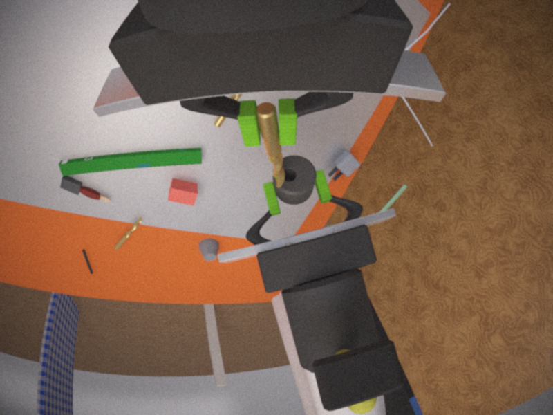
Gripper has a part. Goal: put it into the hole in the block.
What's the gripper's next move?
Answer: Swing the part's rear end 3 degrees right, pivoting on its leading end. Shift the part 0.68 cm right and 0.60 cm away from the camera. Then slide it straight in.
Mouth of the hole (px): (289, 174)
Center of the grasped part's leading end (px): (279, 182)
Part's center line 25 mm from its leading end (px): (276, 166)
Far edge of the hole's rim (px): (289, 168)
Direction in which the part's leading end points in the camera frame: [0.08, 0.29, 0.95]
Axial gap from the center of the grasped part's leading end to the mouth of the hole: 0.03 cm
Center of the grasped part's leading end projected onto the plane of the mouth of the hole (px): (279, 182)
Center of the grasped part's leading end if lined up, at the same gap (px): (289, 174)
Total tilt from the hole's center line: 3 degrees
